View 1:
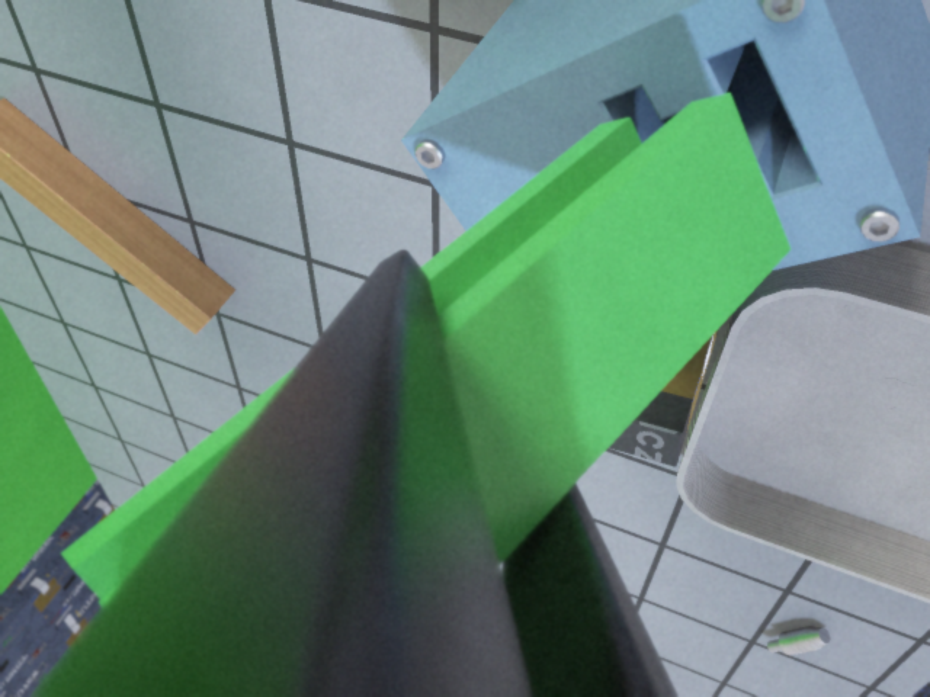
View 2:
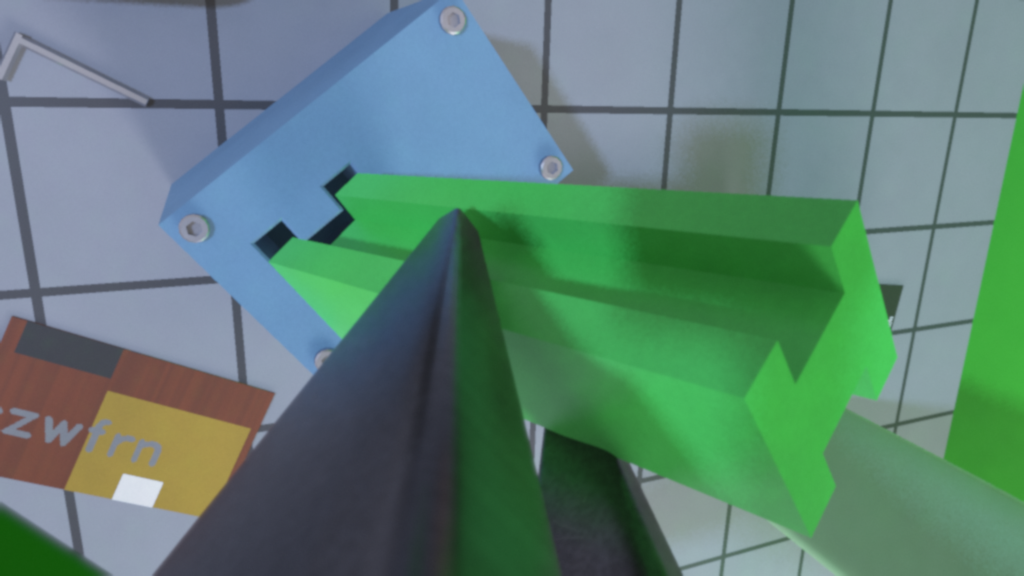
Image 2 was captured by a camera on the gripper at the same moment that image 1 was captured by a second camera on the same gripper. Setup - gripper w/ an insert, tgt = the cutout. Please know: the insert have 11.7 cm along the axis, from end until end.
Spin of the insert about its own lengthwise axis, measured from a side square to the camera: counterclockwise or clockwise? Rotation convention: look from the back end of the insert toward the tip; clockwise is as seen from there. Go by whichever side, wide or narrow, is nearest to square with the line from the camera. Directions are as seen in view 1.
Clockwise
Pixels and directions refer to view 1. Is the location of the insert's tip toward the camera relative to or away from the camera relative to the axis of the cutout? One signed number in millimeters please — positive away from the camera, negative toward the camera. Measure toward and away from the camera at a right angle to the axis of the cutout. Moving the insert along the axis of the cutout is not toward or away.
0
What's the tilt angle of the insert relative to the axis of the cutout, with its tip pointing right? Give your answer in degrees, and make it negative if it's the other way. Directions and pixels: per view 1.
19
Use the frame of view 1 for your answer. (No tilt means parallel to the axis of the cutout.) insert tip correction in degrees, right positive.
-19
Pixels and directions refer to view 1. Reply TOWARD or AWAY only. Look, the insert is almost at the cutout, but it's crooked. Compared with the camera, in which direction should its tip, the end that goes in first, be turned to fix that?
AWAY
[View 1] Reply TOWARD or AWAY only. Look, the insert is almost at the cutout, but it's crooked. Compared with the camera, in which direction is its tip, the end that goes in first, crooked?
TOWARD
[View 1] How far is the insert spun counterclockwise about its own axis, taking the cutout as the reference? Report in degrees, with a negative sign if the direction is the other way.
0
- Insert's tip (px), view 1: [691, 184]
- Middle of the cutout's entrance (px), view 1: [707, 143]
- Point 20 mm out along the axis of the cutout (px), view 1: [683, 203]
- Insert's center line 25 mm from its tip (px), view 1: [610, 259]
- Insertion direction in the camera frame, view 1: [0.39, -0.69, 0.61]
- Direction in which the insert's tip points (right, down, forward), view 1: [0.67, -0.59, 0.44]
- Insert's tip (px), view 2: [353, 261]
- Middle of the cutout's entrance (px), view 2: [343, 248]
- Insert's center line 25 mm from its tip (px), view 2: [411, 275]
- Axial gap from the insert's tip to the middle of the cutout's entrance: 14 mm
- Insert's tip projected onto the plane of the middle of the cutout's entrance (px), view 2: [343, 249]
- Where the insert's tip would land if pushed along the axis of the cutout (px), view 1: [708, 142]
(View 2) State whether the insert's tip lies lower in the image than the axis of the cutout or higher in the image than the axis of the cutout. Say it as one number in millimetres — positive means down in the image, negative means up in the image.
0
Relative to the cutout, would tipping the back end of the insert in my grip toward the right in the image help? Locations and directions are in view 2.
No
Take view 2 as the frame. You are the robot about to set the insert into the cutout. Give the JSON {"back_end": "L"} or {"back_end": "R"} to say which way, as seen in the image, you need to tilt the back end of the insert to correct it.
{"back_end": "L"}
